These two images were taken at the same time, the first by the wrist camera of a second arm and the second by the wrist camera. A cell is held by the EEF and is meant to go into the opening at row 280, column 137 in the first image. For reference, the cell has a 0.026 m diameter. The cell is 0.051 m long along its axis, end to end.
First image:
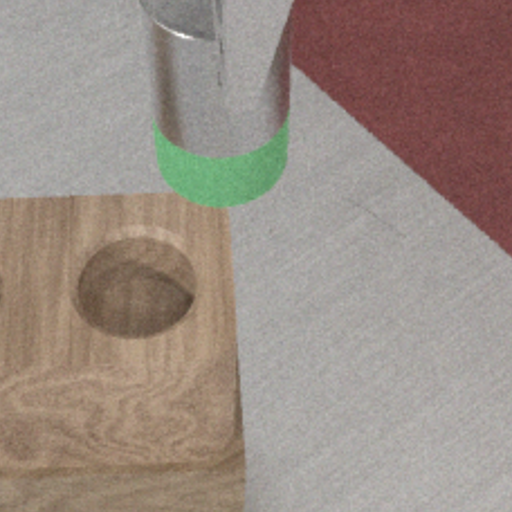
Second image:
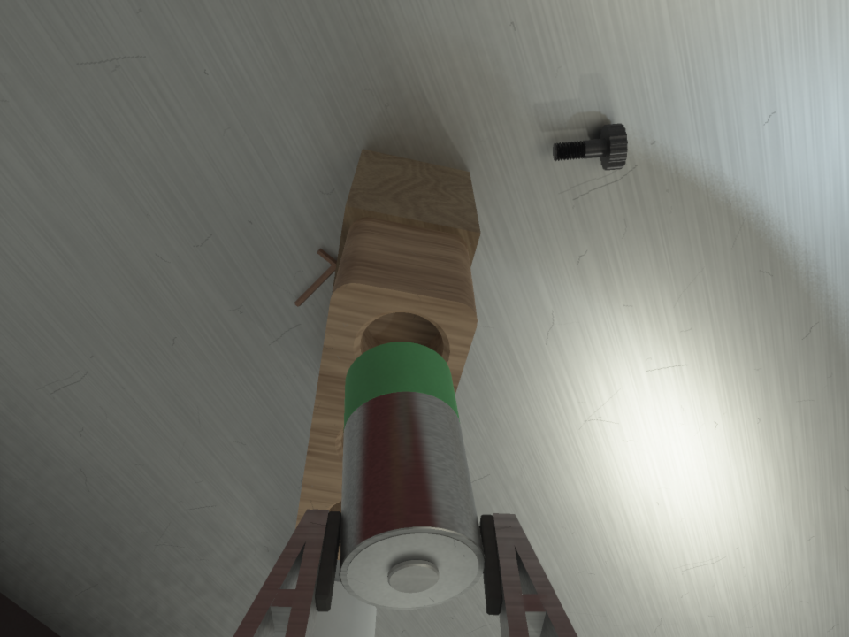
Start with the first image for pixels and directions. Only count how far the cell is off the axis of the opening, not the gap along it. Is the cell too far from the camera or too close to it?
Too far from the camera, by 3.0 mm.
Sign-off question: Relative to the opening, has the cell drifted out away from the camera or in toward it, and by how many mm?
Out away from the camera, 3.0 mm
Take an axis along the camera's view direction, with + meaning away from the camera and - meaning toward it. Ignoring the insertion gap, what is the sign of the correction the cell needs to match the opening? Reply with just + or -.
-
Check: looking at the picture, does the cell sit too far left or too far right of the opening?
Too far right
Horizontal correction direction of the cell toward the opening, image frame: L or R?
L
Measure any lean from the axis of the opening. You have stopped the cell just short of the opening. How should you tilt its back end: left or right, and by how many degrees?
Right, 2°
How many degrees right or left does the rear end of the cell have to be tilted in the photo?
2° right.
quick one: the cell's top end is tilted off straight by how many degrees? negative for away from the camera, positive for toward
+6°
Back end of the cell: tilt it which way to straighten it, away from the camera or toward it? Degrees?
Away from the camera, 6°
